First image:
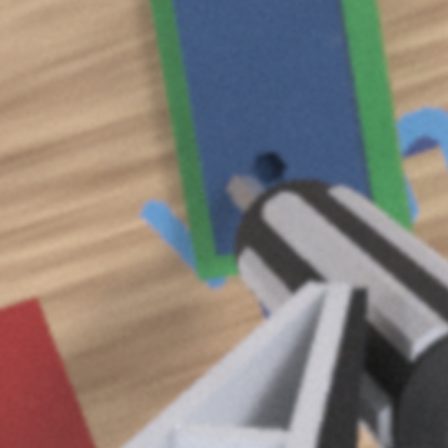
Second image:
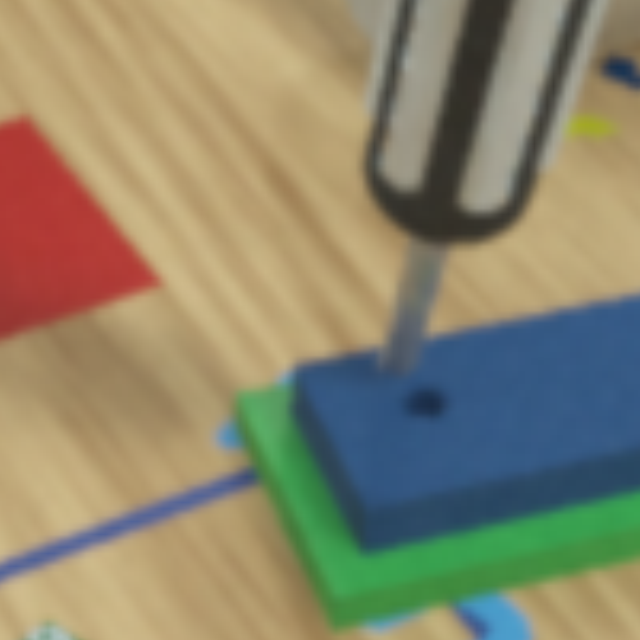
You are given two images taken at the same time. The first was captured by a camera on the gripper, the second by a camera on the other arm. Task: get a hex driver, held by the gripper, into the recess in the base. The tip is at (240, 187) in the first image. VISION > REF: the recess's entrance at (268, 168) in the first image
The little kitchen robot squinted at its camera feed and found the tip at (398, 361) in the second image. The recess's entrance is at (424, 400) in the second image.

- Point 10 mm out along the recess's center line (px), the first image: (257, 182)
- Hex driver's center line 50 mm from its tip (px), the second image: (479, 61)
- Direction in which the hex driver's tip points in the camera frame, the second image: [-0.12, 0.48, 0.87]
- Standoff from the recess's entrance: 2.4 mm
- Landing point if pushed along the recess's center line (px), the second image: (396, 379)
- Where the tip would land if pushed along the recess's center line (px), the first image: (243, 184)
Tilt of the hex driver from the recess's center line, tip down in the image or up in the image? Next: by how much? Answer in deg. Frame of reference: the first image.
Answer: Up, 1 degree
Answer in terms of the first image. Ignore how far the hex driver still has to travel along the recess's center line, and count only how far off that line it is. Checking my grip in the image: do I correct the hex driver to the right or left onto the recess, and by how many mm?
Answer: Right, 3.2 mm
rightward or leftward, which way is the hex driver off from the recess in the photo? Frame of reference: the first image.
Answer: leftward
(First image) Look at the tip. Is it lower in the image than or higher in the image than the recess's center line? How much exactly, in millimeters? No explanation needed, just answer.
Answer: Lower, 2.0 mm
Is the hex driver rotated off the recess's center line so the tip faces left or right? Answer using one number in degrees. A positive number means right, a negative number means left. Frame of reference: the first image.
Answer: -19
